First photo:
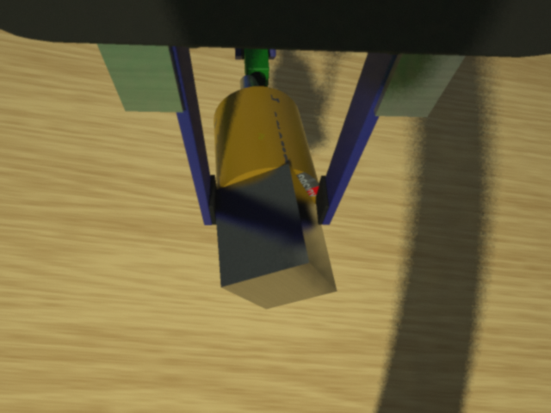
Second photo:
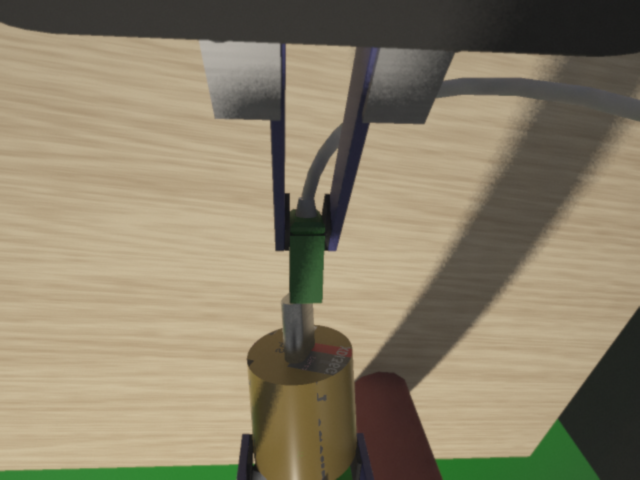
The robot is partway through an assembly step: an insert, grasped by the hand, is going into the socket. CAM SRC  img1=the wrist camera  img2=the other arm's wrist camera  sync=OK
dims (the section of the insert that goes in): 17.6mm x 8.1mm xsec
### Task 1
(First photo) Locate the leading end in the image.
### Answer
[251, 87]
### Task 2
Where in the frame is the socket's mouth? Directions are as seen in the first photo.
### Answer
[257, 85]
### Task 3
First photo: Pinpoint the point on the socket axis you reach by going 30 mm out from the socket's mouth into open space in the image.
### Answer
[260, 130]
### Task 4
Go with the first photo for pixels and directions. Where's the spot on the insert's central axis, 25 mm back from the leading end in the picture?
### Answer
[257, 123]
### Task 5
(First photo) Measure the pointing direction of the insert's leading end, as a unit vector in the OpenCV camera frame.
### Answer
[-0.14, -0.85, 0.50]
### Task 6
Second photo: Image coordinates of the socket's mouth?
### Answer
[304, 291]
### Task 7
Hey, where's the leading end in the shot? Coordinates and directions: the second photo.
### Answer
[296, 294]
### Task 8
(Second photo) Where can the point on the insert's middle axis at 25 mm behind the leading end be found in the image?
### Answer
[300, 353]
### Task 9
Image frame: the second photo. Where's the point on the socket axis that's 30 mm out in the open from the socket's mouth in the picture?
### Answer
[303, 360]
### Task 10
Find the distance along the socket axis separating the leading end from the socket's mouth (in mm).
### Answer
1
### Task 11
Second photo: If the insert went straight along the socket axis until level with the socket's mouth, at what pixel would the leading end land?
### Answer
[296, 291]
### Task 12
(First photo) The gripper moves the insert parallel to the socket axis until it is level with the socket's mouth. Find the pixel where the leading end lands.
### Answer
[251, 85]
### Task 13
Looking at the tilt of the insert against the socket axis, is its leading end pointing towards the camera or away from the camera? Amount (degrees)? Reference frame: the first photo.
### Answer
1° away
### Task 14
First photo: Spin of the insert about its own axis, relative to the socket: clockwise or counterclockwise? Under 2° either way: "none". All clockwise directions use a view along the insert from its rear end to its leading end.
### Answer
counterclockwise
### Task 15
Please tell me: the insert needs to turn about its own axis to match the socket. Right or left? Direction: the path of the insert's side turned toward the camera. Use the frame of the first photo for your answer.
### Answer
right
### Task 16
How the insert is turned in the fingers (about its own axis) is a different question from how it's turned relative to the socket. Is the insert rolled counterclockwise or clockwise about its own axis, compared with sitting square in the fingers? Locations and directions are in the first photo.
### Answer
counterclockwise
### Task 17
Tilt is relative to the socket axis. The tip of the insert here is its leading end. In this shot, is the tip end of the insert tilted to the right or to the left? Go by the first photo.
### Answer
It's tilted to the left.
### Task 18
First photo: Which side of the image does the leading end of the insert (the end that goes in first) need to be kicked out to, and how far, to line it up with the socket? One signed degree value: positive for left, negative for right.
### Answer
-4°
